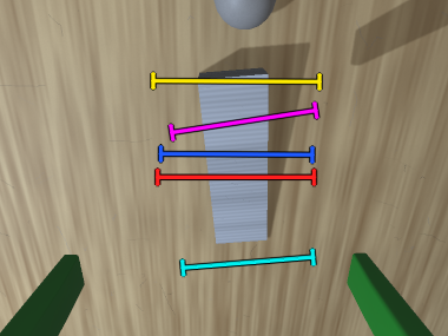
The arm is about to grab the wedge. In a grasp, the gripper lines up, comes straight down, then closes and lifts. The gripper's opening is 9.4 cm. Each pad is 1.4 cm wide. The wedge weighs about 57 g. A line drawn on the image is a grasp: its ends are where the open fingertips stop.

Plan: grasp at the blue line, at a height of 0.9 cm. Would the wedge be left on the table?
No.
